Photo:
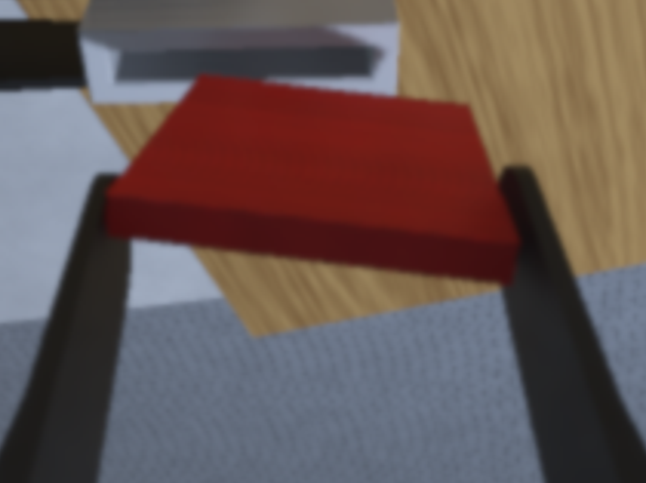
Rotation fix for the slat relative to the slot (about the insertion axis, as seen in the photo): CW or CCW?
CCW
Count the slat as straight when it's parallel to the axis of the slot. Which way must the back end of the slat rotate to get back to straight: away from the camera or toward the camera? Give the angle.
Away from the camera, 21°
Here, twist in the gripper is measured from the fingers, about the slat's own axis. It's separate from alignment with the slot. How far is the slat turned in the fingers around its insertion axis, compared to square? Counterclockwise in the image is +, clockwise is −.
-7°
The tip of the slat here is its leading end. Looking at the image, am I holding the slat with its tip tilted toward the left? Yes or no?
No
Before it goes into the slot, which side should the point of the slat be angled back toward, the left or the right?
It should be angled back toward the left.
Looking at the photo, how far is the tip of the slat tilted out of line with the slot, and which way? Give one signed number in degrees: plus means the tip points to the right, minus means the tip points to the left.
6°
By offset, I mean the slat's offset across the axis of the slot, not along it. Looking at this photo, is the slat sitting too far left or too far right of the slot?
It's sitting too far right.
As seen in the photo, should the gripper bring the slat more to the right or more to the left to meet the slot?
It should bring it more to the left.
